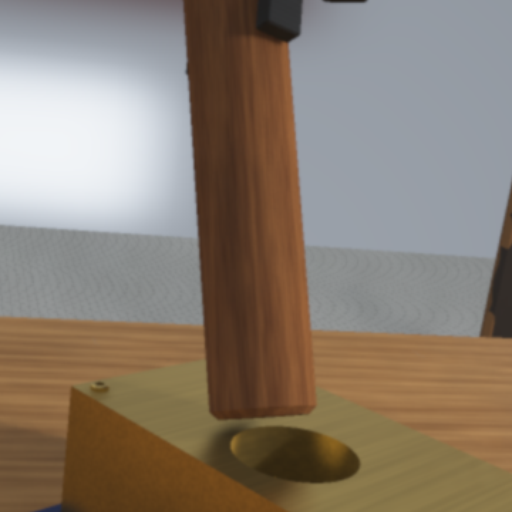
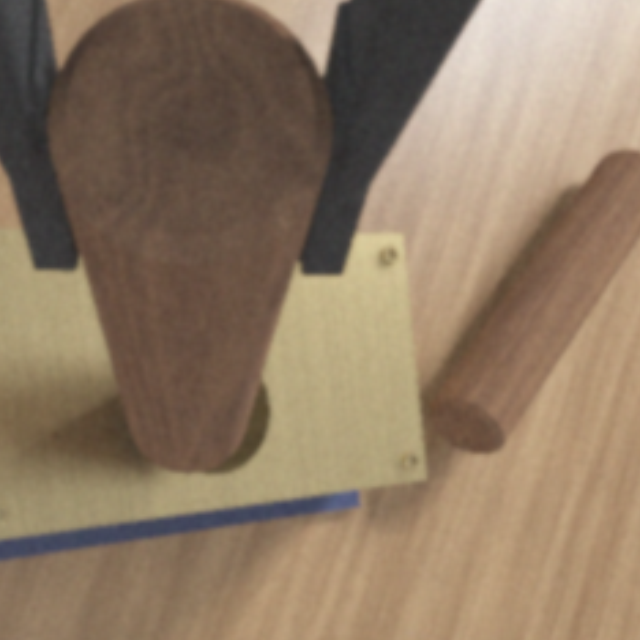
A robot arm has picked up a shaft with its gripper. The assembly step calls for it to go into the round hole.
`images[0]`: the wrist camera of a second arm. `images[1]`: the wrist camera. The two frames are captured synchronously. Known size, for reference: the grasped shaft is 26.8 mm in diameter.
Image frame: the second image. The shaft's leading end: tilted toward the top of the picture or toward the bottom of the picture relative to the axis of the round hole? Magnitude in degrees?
down, 13°
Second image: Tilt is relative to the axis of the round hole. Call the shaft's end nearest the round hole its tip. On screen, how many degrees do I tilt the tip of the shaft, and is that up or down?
13°, up
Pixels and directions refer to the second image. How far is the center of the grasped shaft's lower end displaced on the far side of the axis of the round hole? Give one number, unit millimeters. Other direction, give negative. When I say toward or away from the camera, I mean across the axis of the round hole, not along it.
-10.2
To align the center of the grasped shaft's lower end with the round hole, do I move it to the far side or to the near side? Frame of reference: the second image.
far side
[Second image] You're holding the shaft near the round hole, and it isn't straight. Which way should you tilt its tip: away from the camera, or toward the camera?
toward
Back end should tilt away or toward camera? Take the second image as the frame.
away
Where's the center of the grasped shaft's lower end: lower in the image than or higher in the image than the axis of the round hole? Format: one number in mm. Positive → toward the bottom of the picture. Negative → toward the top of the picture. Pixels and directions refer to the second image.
0.5
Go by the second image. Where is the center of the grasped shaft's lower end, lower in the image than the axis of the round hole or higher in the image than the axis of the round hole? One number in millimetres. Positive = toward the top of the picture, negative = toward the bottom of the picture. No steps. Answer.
-0.5
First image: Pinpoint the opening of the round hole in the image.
[295, 452]
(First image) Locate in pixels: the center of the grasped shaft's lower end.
[263, 417]
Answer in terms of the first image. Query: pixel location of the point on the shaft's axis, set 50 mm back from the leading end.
[249, 220]
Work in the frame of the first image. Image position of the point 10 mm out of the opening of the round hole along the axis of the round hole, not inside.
[301, 415]
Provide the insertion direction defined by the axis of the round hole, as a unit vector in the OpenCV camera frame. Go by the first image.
[-0.12, 0.95, 0.28]
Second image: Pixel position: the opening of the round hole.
[212, 407]
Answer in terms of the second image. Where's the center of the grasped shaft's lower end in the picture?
[187, 417]
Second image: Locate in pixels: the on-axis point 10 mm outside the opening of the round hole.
[233, 402]
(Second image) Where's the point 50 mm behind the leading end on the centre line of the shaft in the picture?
[188, 350]
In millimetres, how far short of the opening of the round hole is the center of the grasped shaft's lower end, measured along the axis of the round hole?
6.0 mm
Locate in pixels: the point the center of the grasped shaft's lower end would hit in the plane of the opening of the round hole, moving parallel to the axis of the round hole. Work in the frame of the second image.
[176, 420]
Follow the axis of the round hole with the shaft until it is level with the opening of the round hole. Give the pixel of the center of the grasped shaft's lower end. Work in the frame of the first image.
[260, 439]
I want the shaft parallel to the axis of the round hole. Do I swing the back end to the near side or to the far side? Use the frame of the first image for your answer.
near side
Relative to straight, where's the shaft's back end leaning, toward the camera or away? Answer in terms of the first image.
It's leaning away from the camera.
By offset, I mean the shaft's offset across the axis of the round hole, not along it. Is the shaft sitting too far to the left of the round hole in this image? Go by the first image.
Yes
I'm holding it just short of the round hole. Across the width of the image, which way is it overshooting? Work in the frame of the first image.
To the left.
